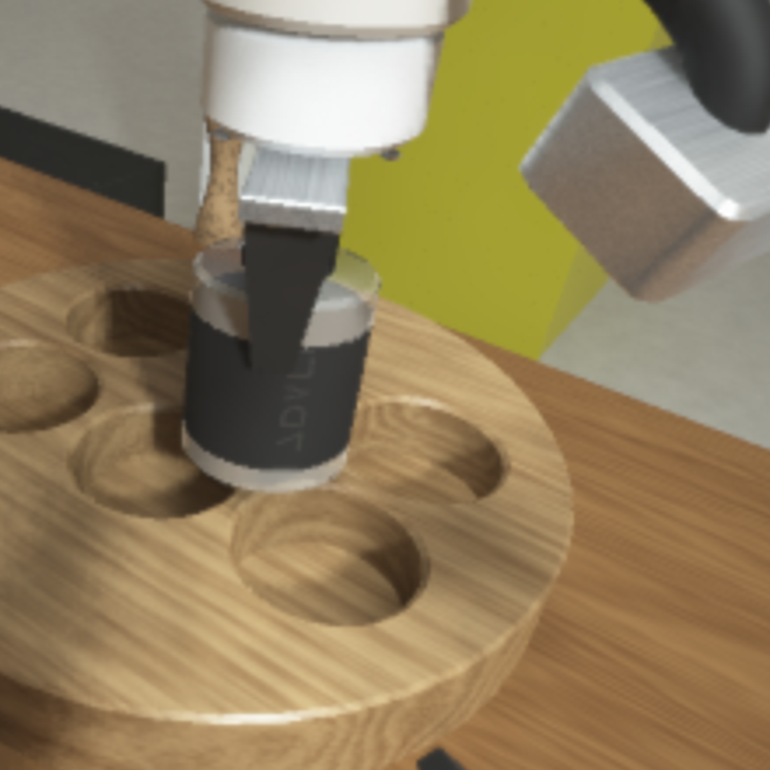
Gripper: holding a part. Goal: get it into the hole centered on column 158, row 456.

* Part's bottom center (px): (263, 446)
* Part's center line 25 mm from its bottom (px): (271, 384)
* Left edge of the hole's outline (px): (72, 448)
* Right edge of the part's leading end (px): (339, 454)
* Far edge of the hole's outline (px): (166, 406)
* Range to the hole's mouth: 30.4 cm
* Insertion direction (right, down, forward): [-0.06, 0.79, 0.61]
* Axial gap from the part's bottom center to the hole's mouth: 8.8 mm
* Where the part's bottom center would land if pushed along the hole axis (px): (260, 466)
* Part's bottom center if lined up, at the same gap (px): (158, 436)
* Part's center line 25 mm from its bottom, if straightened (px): (271, 387)
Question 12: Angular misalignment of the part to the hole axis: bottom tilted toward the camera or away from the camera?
Toward
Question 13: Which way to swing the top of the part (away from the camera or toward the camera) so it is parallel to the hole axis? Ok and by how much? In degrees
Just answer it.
Toward, 4°
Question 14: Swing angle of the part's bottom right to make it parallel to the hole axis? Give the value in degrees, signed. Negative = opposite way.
0
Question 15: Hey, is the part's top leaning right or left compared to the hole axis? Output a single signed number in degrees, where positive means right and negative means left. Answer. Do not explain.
0
